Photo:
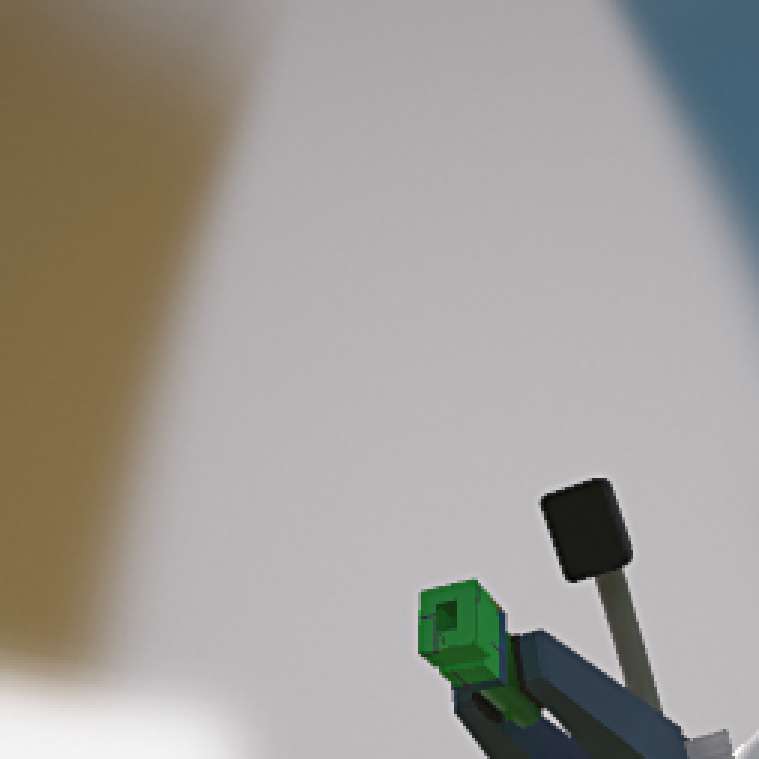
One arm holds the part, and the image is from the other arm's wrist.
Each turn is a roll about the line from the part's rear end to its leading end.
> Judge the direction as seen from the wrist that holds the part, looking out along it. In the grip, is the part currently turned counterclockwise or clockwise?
counterclockwise
